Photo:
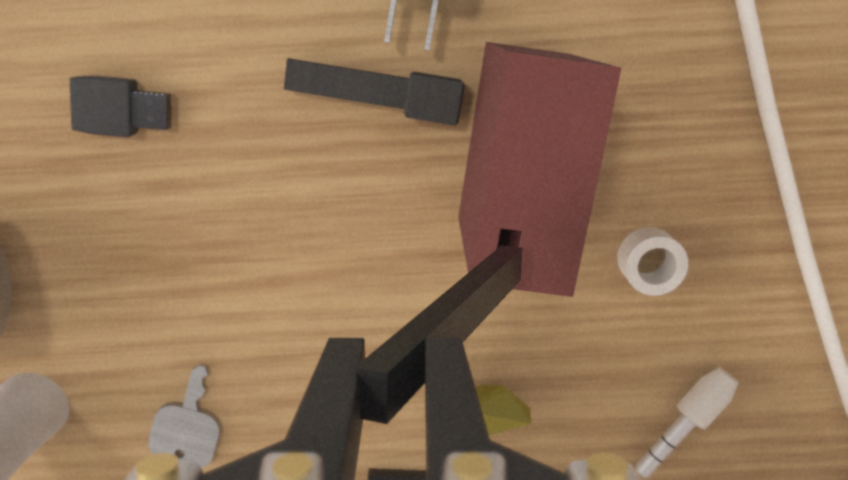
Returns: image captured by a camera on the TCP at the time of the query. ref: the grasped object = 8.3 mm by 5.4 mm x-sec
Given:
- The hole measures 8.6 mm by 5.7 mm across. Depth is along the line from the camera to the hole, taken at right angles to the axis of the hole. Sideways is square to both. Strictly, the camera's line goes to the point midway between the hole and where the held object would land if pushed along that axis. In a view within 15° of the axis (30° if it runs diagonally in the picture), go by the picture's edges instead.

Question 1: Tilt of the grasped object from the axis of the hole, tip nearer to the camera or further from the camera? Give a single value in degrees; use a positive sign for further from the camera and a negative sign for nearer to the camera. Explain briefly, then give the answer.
Tip at (510, 262)
50 mm back along its center line: (441, 328)
If it were straight, that would be at (542, 349)
The difference has a component of 44.8 px nearer to the camera
At about 4.97 px/mm, that's 44.8 / 4.97 = 9.0 mm
Its rear end leans asin(9.0 / 50) = 10° that way, so its tip points further from the camera
So: 10
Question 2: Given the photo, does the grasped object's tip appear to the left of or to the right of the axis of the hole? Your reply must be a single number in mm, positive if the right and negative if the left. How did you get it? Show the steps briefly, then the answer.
Tip at (510, 262), hole at (508, 245)
Gap along the axis ≈ 14.5 mm
Pushed straight in, it lands at (504, 245)
Its miss has a component of 3.7 px to the left
Scale that way ≈ 3.79 px/mm
Offset = 3.7 / 3.79 = 1.0 mm
So: -1.0
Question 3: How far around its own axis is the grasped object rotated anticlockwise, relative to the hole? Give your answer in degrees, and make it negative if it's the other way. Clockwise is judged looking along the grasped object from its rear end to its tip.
8
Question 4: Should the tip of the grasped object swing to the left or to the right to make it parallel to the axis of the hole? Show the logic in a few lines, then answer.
Tip at (510, 262)
50 mm back along its center line: (441, 328)
If it were straight, that would be at (542, 349)
The difference has a component of 87.5 px to the left
At about 5.39 px/mm, that's 87.5 / 5.39 = 16.2 mm
Its rear end leans asin(16.2 / 50) = 19° that way, so its tip points to the right
So: Left
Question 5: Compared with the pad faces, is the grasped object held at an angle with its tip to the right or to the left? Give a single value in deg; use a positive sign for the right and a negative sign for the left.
22
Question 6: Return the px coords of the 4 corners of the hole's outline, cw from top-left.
(500, 228), (522, 231), (516, 262), (495, 259)
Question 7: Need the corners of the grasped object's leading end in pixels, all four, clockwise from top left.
(501, 245), (522, 247), (520, 280), (499, 277)
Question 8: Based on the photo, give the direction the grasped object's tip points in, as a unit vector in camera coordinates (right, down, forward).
[0.37, -0.22, 0.90]
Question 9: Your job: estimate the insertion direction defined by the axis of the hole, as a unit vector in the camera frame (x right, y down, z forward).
[0.00, -0.30, 0.96]
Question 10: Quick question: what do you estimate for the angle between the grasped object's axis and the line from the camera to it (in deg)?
21 deg
